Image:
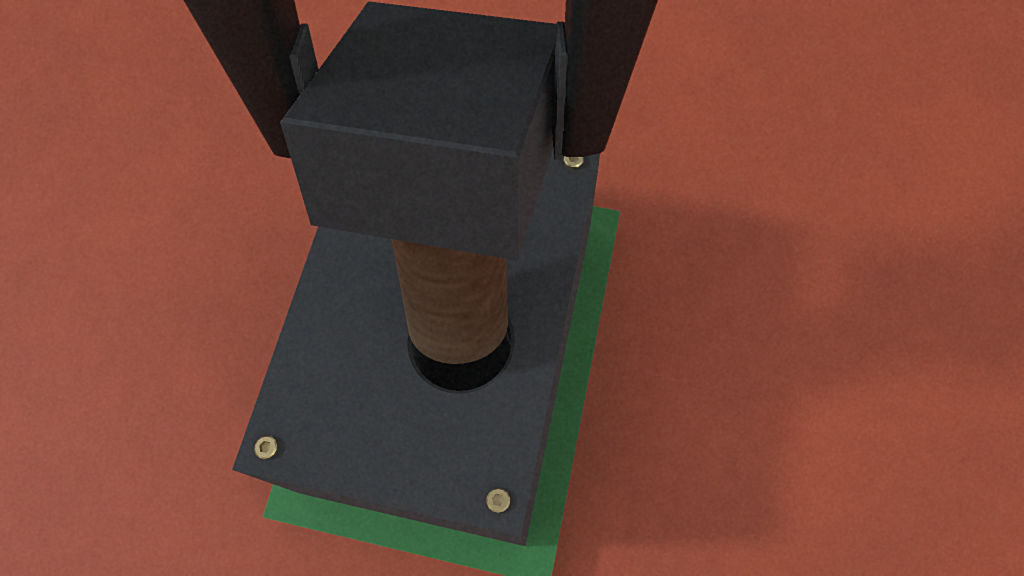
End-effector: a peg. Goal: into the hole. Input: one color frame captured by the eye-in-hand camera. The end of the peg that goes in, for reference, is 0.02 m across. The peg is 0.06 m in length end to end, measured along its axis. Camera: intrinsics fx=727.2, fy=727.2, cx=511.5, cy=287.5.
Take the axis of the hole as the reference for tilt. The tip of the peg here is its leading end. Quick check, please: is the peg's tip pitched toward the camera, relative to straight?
Yes

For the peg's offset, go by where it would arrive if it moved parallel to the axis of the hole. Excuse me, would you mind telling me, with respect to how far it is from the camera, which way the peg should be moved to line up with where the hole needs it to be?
Nearer the camera

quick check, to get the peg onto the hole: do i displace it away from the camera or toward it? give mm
toward the camera, 1 mm

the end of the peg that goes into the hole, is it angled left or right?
left

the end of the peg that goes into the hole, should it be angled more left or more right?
right
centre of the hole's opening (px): [461, 340]
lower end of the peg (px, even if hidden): [458, 327]
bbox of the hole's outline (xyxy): [411, 294, 510, 389]
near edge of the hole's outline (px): [476, 387]
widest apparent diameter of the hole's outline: 101 px
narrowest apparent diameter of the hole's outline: 94 px
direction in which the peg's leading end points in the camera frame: [0.00, 0.65, 0.76]
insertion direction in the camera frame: [0.04, 0.37, 0.93]
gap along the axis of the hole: 4 mm
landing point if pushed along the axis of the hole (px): [460, 333]
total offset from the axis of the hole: 2 mm
